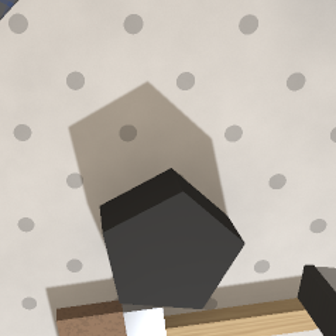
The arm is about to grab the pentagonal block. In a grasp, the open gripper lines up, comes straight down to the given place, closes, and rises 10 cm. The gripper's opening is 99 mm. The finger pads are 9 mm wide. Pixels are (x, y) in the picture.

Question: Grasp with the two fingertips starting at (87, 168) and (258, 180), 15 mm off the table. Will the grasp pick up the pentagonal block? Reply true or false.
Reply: false
